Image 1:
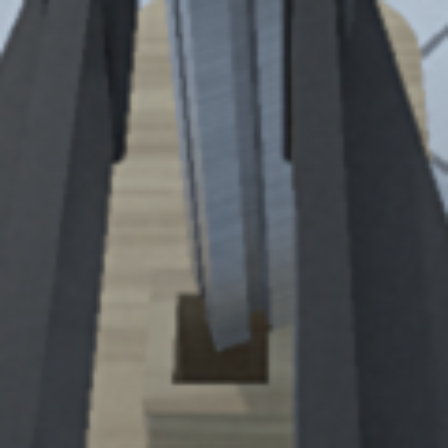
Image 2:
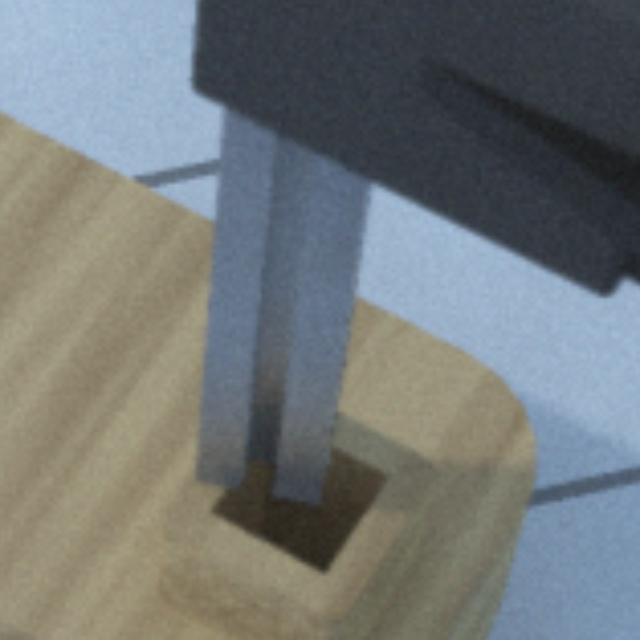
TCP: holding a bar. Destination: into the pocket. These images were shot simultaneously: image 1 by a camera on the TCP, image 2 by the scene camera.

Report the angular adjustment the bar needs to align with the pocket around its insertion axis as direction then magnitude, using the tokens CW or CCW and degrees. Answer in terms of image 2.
CW 20

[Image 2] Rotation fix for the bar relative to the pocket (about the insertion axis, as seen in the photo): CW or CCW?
CW

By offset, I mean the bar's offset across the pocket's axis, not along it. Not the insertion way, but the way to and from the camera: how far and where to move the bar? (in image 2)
4 mm closer to the camera

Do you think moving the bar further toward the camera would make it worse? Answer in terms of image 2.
No

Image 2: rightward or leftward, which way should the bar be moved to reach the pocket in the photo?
rightward

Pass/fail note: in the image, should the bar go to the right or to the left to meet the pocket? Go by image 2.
To the right

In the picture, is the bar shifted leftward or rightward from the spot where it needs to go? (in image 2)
It's shifted leftward.
